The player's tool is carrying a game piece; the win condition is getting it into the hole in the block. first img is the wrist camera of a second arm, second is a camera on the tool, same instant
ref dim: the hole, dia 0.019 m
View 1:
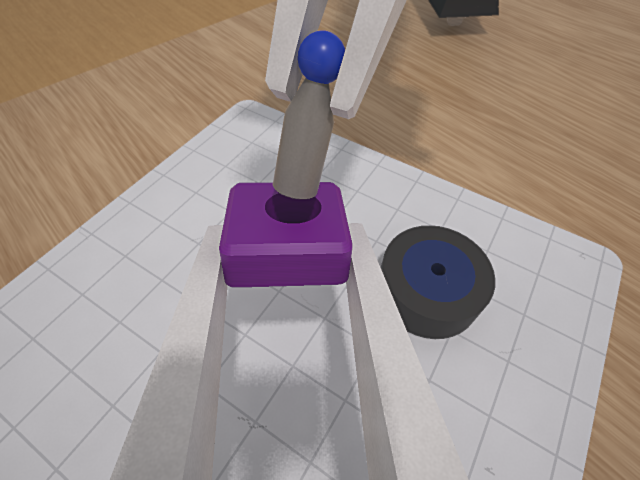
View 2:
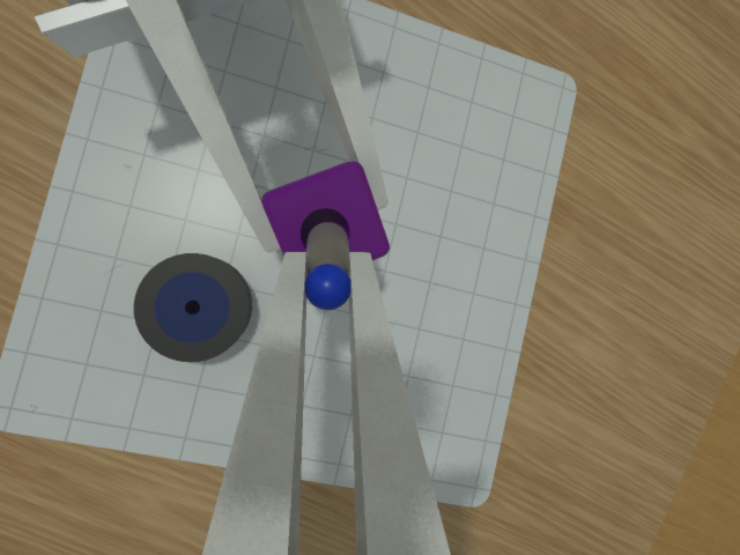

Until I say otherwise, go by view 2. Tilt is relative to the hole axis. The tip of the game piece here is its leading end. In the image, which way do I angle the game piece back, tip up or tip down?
Tip down

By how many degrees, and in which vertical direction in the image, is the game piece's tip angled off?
10° up

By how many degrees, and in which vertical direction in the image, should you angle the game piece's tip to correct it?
10° down

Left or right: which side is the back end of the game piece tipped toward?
Left

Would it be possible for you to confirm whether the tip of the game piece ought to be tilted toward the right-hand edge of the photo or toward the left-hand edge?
It ought to be tilted toward the left-hand edge.

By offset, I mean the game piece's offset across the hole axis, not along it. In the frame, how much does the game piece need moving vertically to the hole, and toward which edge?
2 mm, toward the top edge

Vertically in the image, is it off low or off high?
Low
